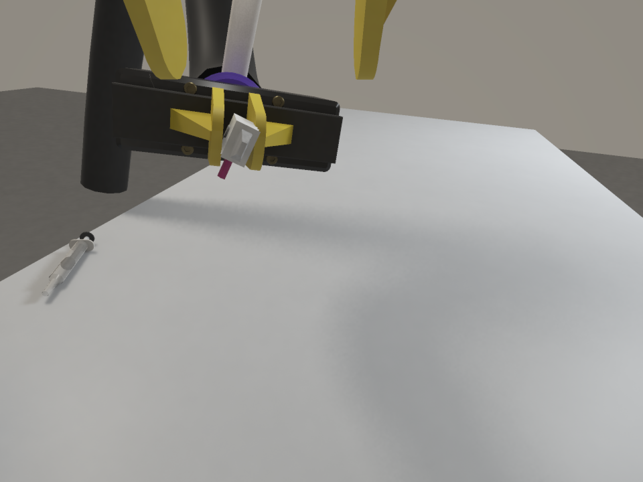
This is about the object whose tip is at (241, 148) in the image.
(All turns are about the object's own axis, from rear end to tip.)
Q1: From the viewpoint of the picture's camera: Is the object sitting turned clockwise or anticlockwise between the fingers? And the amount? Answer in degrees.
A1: clockwise, 19°

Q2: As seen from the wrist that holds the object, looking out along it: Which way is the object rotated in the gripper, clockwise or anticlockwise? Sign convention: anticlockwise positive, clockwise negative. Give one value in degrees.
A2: 19
